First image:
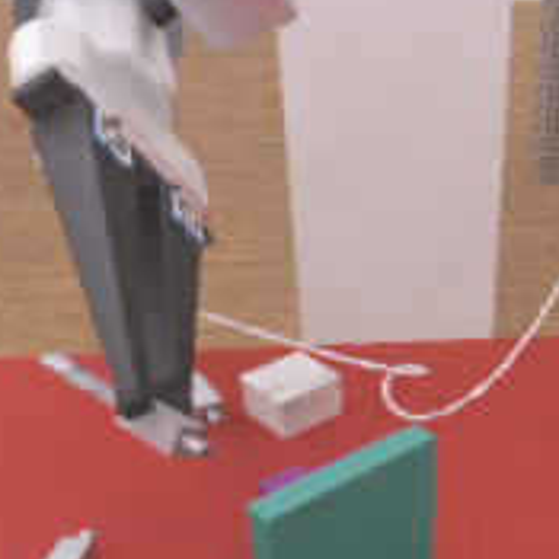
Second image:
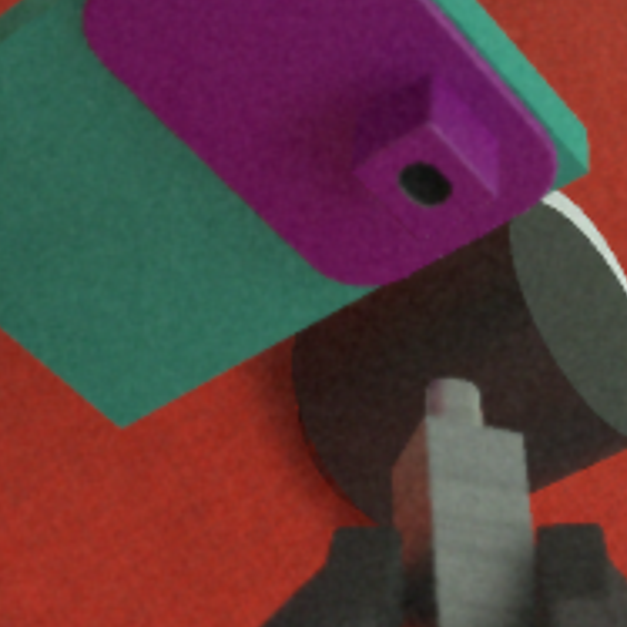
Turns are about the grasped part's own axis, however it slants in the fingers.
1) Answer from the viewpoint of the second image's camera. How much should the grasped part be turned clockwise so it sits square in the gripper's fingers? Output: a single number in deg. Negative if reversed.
-24
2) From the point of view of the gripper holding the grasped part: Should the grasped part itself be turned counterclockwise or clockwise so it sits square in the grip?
counterclockwise
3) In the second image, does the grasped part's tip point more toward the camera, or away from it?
away
